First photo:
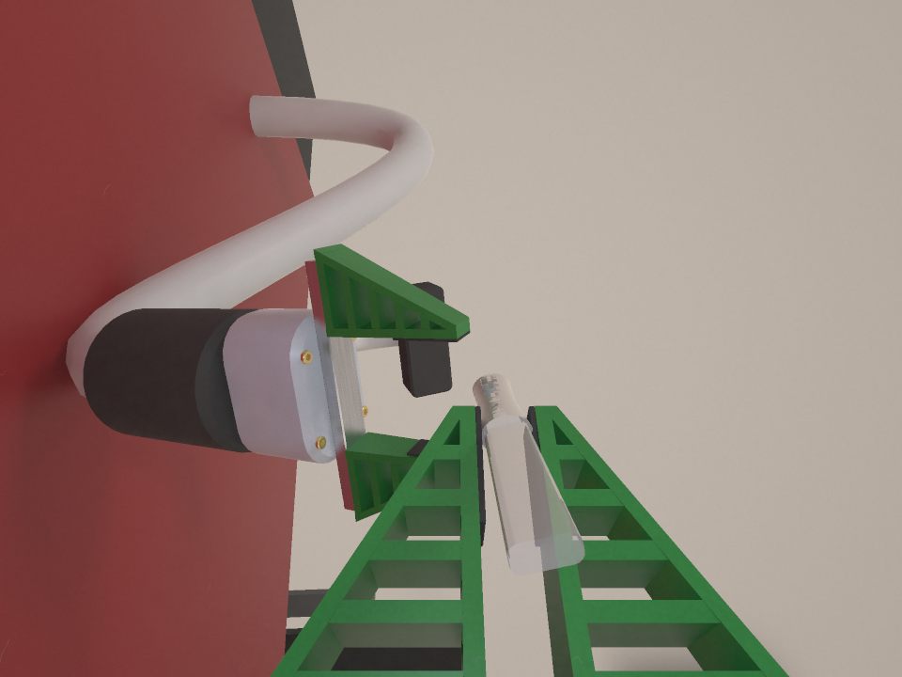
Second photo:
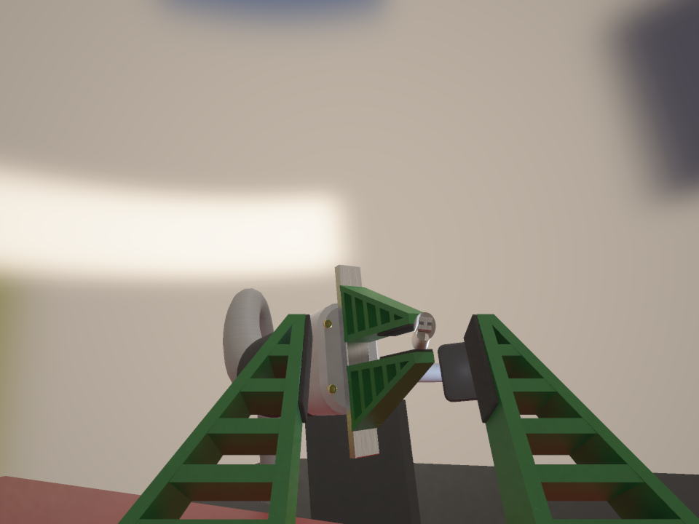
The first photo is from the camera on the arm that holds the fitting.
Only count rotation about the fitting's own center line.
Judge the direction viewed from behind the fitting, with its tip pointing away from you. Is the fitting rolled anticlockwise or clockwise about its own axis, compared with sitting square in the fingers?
anticlockwise
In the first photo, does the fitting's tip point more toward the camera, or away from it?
away
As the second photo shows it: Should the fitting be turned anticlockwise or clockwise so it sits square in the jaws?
anticlockwise
